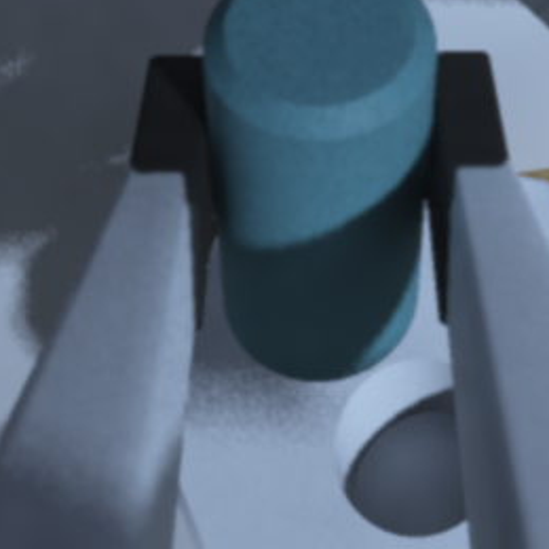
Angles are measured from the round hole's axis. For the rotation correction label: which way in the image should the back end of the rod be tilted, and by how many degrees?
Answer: Left, 9.9°
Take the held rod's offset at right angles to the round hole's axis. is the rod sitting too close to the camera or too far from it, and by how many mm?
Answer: too far from the camera, 2.6 mm
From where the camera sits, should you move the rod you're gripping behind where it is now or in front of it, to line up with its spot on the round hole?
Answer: In front
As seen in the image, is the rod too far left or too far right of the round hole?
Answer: Too far left
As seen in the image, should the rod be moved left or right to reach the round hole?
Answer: Right
